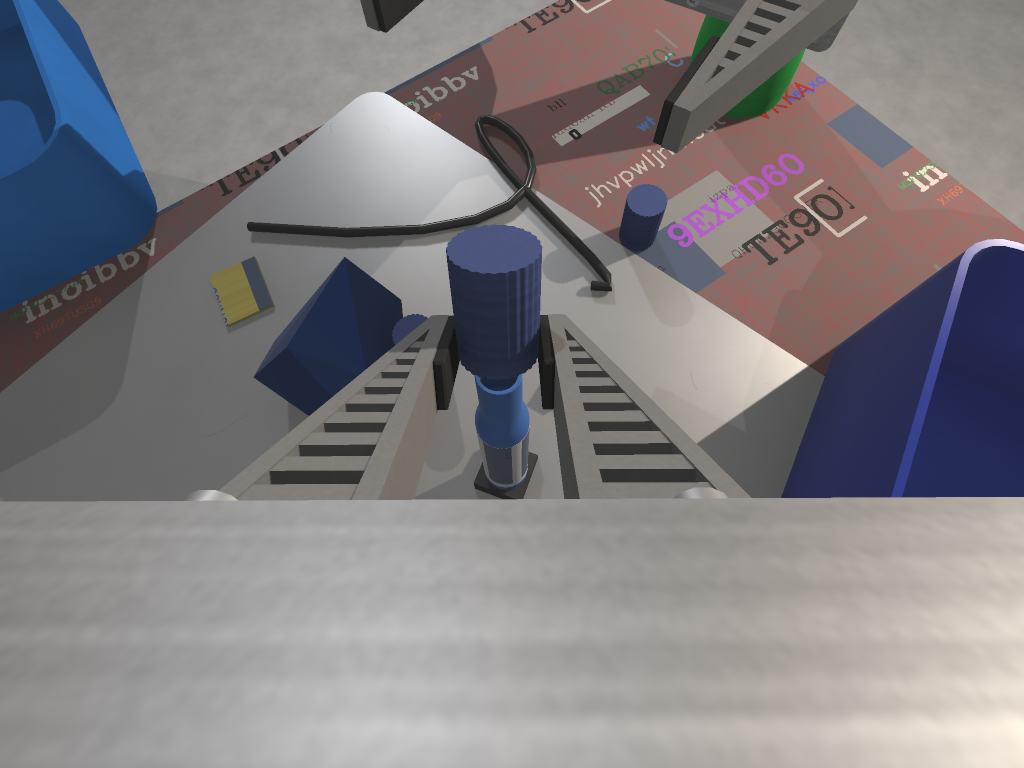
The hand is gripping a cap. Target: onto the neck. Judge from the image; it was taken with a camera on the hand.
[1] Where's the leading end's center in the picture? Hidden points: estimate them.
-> (498, 351)
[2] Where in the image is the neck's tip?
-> (498, 373)
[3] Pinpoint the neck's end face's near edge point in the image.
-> (500, 395)
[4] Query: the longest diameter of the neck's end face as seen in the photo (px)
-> 48 px
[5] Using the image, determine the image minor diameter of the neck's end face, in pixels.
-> 42 px
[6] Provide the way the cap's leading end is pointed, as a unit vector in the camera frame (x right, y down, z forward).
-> [0.01, 0.71, 0.70]
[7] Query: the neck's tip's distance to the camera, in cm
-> 13.2 cm
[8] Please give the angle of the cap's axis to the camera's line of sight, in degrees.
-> 49°
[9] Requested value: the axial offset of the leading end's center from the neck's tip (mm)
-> 19 mm
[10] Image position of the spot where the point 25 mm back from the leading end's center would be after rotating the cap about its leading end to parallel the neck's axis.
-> (493, 281)
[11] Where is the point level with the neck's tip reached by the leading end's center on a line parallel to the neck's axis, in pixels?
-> (501, 389)
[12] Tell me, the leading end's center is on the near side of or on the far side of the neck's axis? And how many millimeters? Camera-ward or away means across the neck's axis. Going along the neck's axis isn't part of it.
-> near side, 5 mm
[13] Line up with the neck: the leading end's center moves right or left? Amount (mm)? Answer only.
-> 0 mm
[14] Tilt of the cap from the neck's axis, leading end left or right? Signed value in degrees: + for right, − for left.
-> -1
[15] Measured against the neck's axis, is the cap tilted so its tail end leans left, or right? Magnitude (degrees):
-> right, 1°
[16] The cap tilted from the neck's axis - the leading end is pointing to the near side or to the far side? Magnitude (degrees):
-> near side, 18°
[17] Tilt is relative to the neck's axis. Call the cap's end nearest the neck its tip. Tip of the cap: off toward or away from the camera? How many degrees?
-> Toward, 18°
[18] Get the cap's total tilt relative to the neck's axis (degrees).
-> 18°
